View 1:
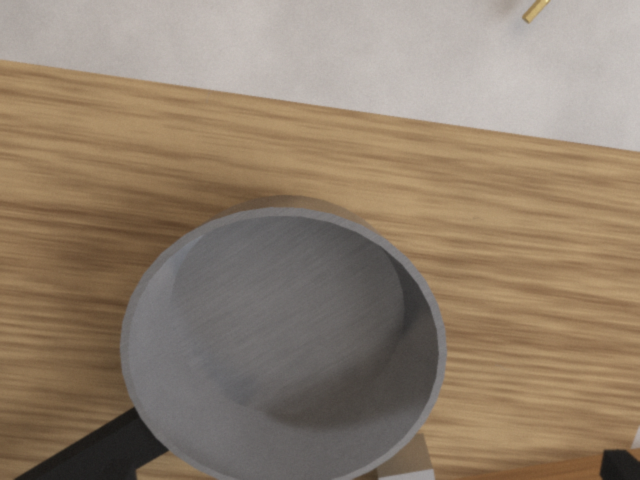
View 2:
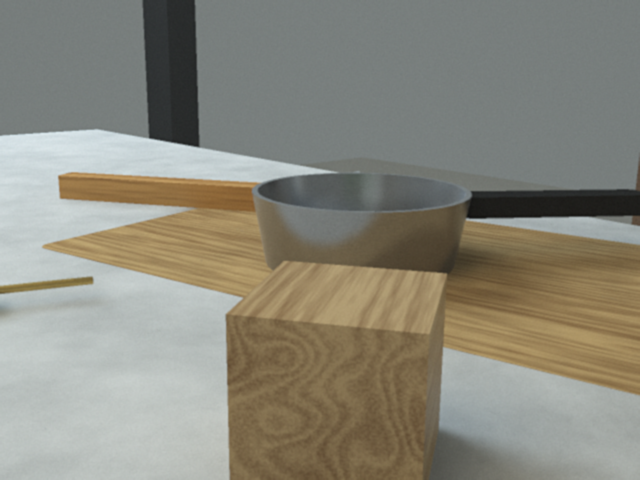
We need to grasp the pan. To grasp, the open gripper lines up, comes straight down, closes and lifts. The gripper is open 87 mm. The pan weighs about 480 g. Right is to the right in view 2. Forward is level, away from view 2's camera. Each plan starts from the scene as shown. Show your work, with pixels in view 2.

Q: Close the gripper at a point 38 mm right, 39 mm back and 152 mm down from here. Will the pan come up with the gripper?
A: Open fingertips: (281, 243) and (430, 263)
Their height above the table: 27 mm
Way in: clear.
Between the pads: nothing. They close 6 mm to the side of it.
Answer: No

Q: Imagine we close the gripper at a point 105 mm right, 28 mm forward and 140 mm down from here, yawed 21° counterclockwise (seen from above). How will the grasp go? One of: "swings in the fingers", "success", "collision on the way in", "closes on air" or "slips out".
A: Open fingertips: (385, 205) and (526, 209)
Their height above the table: 39 mm
Way in: clear.
The fingers overlap it by 8 mm from their tips.
Width at the pads: 5 mm
Once gripped, the pads press on it about 10° from head-on.
Weight: about 480 g
Center of mass: (374, 234), 59 mm horizontally from the middle of where it's gripped
That's more twist than the pads can resist.
Answer: swings in the fingers
